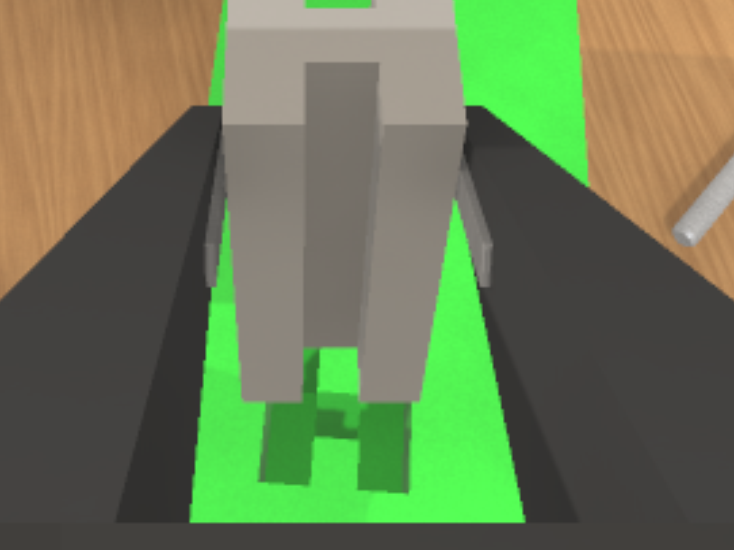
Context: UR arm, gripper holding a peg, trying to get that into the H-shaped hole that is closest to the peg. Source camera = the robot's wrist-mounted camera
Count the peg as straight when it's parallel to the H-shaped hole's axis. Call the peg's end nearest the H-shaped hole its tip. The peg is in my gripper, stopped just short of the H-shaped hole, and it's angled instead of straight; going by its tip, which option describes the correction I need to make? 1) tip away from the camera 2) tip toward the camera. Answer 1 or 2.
1
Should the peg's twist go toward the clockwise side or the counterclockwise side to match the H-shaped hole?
clockwise
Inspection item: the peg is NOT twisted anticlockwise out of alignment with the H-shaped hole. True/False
False
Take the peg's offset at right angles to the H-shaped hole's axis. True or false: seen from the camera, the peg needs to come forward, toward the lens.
False
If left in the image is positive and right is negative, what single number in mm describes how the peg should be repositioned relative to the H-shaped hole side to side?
-2.3 mm
